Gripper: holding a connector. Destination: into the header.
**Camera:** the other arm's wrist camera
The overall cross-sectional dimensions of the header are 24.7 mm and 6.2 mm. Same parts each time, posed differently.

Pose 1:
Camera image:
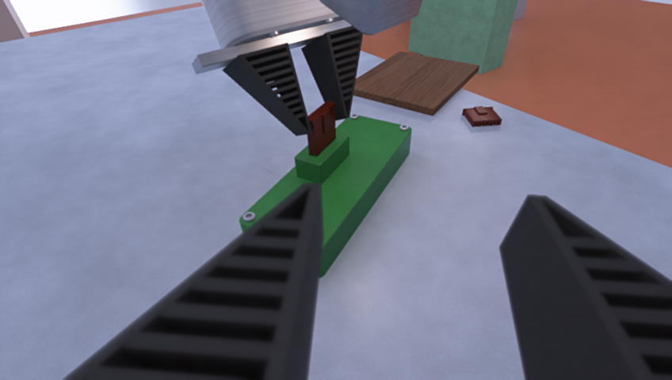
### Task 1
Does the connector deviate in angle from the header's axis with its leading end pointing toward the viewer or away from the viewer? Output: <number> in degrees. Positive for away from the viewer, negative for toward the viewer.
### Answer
0
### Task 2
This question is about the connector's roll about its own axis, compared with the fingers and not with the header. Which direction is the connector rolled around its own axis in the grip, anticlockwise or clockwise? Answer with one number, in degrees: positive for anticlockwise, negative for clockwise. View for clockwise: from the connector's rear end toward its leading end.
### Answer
+24
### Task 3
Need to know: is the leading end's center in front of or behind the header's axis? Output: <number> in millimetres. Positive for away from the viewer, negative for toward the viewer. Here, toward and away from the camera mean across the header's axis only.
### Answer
+0.1
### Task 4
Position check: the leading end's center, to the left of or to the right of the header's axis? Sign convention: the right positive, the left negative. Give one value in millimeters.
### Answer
+0.2
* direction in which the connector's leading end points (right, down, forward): [0.04, 0.77, 0.63]

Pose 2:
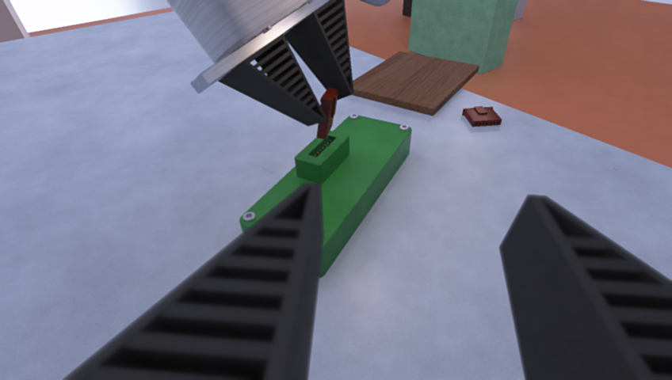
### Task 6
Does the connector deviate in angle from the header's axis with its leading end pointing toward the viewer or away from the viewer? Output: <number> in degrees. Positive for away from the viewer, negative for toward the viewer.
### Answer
-8
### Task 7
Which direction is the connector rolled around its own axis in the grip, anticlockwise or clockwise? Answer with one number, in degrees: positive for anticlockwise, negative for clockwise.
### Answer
+26
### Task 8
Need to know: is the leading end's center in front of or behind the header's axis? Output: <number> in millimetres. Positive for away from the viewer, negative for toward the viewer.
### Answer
-1.1
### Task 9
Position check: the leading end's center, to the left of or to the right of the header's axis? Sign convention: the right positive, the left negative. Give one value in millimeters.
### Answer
+1.8
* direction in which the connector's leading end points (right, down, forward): [-0.14, 0.85, 0.50]

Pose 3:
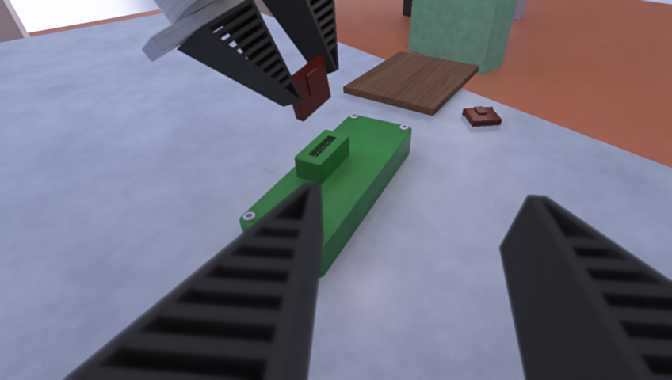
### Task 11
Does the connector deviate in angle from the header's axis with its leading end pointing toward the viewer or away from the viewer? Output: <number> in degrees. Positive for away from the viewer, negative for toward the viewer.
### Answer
+10
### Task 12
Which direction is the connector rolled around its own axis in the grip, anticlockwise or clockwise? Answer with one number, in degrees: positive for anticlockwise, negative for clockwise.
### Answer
0
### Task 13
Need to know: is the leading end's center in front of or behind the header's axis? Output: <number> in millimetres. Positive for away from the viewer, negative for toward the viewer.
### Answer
-9.2
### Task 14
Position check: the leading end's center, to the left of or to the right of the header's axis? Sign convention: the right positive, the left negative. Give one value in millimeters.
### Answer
-3.2
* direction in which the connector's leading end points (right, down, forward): [0.14, 0.64, 0.75]

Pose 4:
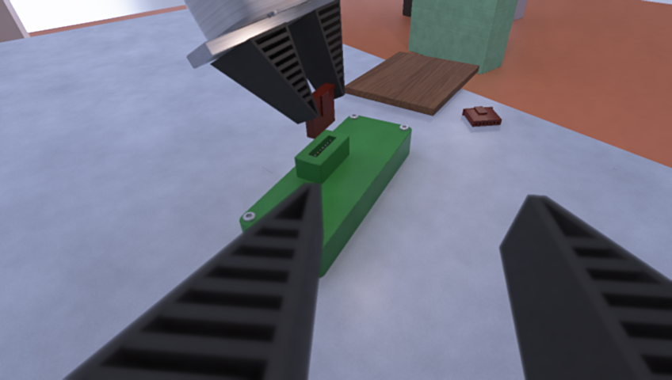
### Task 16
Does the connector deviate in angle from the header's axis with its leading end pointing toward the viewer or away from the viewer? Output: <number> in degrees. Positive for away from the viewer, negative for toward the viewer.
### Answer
0
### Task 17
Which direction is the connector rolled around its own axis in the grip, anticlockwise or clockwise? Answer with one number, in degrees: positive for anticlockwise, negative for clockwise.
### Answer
0
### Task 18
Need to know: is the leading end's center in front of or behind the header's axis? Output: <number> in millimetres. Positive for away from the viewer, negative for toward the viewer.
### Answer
0.0
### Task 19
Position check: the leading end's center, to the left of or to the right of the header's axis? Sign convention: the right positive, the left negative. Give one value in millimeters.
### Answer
0.0
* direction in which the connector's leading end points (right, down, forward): [0.04, 0.77, 0.63]

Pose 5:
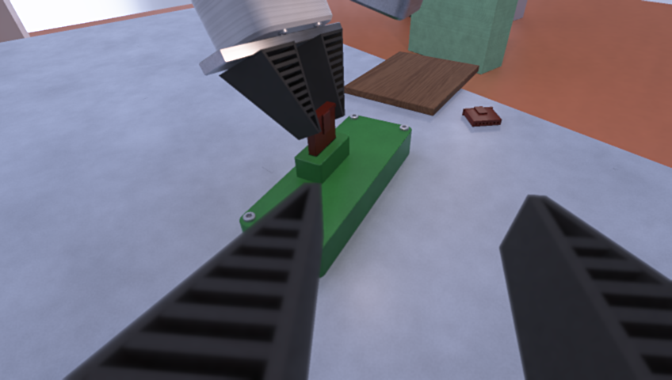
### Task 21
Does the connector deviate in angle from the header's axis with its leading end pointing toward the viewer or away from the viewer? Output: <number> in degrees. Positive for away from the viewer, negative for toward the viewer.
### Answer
0
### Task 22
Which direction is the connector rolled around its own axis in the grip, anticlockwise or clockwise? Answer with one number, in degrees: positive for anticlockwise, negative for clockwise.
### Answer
-1
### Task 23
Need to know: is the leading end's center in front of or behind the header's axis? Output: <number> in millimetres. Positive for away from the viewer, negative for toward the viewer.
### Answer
0.0
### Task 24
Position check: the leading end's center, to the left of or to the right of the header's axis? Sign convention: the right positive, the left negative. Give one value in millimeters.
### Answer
0.0
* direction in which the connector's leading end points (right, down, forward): [0.04, 0.77, 0.63]

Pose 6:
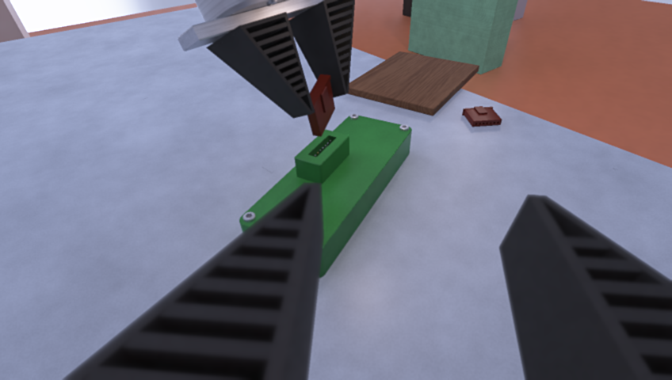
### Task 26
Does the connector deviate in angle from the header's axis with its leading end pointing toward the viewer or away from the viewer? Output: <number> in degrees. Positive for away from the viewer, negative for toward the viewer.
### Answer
+14
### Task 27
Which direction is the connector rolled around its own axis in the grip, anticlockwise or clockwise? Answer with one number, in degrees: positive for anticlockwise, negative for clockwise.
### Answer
+19
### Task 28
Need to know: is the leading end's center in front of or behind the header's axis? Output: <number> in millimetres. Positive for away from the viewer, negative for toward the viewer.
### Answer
-1.5
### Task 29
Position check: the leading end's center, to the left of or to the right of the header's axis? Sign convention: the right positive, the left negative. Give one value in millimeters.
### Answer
+2.0
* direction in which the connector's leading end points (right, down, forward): [0.14, 0.59, 0.80]

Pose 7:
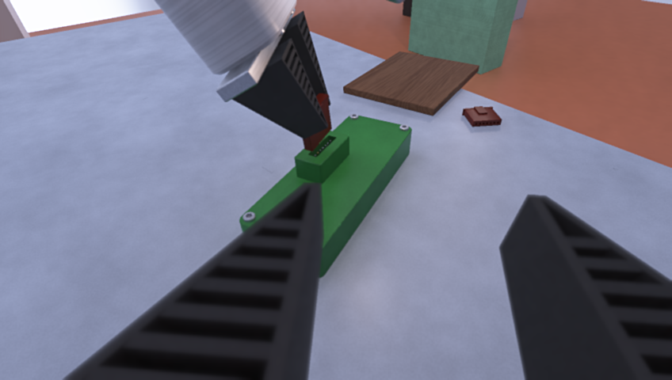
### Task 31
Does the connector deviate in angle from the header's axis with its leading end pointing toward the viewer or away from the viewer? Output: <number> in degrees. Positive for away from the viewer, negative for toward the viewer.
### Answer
+5
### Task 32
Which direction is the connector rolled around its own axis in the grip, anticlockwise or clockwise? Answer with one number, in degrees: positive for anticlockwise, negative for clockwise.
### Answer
-26
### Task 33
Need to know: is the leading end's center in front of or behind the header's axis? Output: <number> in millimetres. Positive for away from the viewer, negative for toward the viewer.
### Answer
-2.9
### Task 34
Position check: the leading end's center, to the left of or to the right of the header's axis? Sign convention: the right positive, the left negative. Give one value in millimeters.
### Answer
-2.1
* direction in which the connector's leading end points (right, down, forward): [0.10, 0.71, 0.70]

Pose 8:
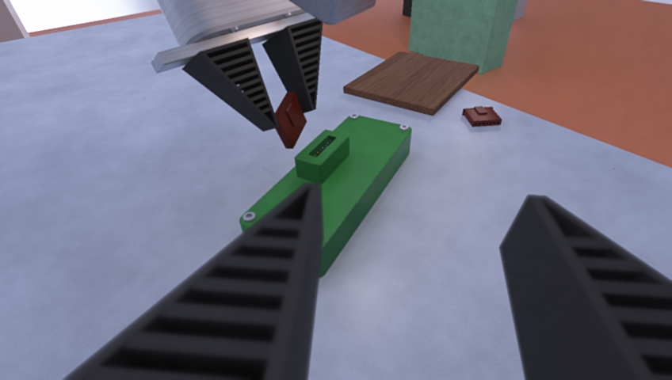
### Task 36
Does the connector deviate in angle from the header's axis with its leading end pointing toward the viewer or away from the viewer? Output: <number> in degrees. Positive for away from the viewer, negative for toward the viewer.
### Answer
+11
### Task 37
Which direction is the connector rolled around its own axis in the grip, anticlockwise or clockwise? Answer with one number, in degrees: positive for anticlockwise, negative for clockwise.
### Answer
+24
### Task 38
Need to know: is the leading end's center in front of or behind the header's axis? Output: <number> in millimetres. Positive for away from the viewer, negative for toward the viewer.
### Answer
+9.4
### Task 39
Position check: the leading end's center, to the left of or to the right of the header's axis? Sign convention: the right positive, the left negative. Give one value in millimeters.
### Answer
-15.3
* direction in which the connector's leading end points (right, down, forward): [0.26, 0.59, 0.76]
